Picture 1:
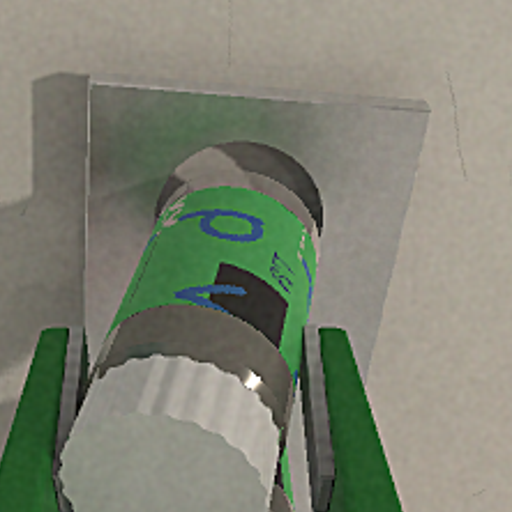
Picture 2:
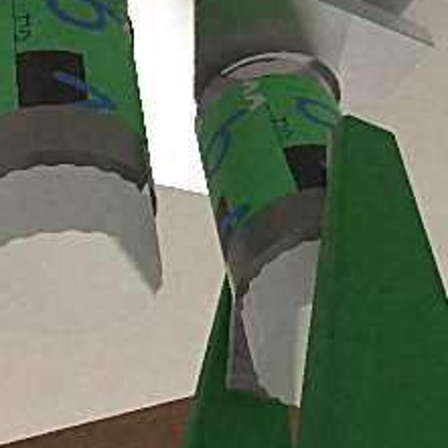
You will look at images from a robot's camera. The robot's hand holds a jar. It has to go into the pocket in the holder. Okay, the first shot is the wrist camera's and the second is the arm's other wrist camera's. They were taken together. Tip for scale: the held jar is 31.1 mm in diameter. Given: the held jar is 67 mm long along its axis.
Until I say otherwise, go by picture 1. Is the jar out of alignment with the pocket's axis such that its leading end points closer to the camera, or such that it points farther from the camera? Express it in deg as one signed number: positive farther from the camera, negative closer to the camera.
-4
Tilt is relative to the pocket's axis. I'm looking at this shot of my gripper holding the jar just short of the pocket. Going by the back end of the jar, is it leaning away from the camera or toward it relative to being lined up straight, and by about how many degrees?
Away from the camera, 4°
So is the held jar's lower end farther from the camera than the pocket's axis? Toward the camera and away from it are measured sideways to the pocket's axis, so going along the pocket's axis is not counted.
Yes
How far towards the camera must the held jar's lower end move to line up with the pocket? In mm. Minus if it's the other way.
2.0
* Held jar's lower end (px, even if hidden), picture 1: [238, 238]
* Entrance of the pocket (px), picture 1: [238, 222]
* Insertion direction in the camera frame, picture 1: [0.00, -0.58, 0.81]
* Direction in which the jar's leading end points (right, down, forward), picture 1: [0.19, -0.64, 0.74]
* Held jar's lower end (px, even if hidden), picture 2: [264, 116]
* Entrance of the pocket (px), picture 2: [269, 107]
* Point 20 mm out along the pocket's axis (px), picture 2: [288, 177]
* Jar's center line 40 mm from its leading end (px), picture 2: [306, 239]
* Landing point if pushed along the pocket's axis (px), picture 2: [261, 106]
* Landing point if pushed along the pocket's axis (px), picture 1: [238, 231]
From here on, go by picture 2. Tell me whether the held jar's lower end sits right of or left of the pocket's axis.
Left
